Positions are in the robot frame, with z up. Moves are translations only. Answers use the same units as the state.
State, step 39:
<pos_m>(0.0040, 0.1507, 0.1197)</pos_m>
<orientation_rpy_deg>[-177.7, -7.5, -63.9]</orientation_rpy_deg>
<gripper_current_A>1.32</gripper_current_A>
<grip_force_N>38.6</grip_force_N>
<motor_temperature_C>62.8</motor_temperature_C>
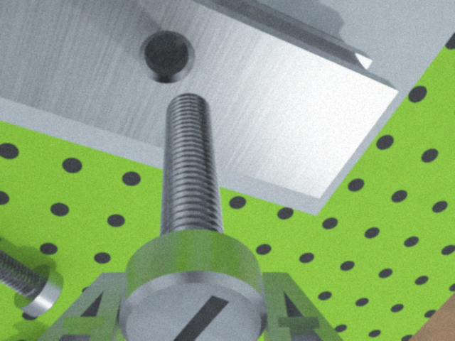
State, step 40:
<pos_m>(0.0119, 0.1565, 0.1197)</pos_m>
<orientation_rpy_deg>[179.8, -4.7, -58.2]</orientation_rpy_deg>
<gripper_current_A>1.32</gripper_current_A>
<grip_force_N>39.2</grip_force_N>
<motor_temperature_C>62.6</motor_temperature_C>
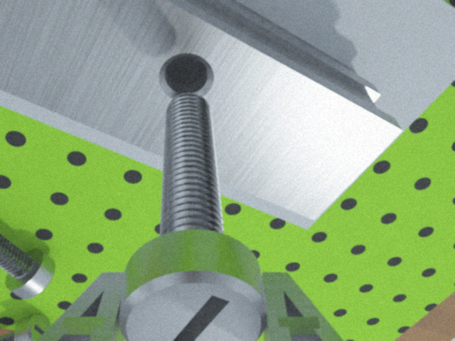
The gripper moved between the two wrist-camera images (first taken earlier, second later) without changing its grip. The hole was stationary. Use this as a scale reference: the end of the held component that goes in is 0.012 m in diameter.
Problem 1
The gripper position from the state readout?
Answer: (0.0119, 0.1565, 0.1197)
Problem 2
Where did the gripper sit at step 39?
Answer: (0.0040, 0.1507, 0.1197)
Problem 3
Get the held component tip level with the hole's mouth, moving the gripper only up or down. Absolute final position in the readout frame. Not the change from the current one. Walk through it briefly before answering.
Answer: Now at (0.0119, 0.1565, 0.1197)
Move by (0.0000, 0.0000, -0.0177)
x: 0.0119 + 0.0000 = 0.0119
y: 0.1565 + 0.0000 = 0.1565
z: 0.1197 - 0.0177 = 0.1020
Answer: (0.0119, 0.1565, 0.1020)
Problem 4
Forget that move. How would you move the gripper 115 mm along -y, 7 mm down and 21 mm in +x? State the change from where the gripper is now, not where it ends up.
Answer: (0.0210, -0.1150, -0.0070)
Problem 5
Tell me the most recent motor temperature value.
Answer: 62.6 C
